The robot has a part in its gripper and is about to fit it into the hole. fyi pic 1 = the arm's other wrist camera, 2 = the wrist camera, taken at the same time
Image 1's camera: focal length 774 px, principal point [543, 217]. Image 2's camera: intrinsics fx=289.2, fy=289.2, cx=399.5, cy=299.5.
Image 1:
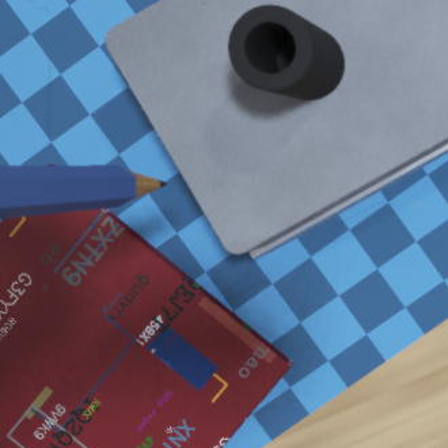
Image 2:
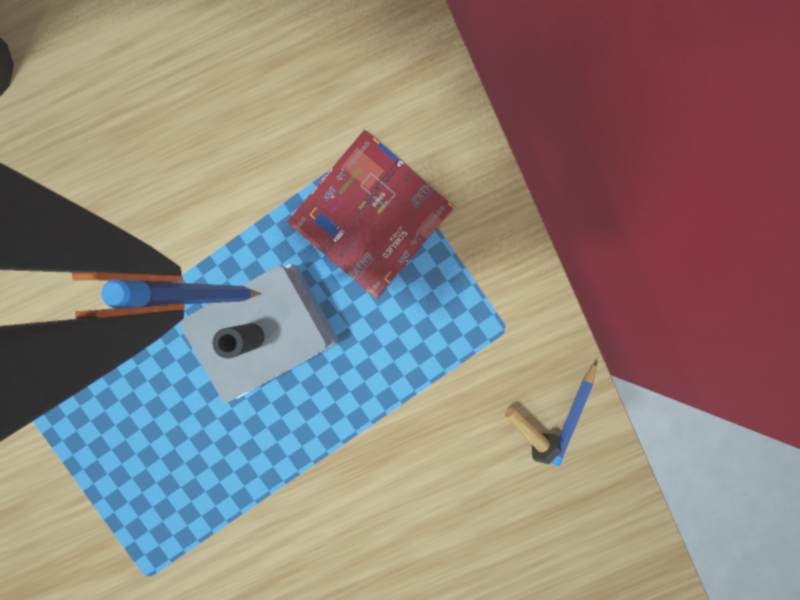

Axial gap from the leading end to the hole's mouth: 4.3 mm
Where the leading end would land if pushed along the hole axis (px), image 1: [173, 183]
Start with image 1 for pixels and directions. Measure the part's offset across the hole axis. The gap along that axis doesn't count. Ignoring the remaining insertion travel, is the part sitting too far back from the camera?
Yes.
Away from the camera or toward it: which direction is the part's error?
Away from the camera.
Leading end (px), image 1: [165, 183]
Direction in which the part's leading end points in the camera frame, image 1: [0.02, -0.07, 1.00]
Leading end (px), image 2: [260, 293]
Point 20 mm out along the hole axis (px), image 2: [207, 348]
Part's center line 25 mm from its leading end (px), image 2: [240, 293]
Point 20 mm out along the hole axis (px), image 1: [238, 34]
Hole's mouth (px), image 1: [270, 47]
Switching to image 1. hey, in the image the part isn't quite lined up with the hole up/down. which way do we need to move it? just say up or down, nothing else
up
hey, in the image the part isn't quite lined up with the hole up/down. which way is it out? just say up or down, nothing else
down
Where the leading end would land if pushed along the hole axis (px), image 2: [264, 293]
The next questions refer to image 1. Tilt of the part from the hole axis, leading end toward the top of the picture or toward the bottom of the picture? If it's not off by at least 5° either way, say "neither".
neither
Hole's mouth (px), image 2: [227, 343]
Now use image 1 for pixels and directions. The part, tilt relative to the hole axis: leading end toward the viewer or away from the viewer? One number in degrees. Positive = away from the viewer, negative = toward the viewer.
-1
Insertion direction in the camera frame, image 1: [0.00, -0.07, 1.00]
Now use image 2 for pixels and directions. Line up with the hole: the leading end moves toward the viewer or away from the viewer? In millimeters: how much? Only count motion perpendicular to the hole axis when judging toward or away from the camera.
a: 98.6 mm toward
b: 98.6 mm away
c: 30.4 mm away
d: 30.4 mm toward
c
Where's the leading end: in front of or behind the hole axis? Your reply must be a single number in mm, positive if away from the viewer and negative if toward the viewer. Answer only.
-30.4
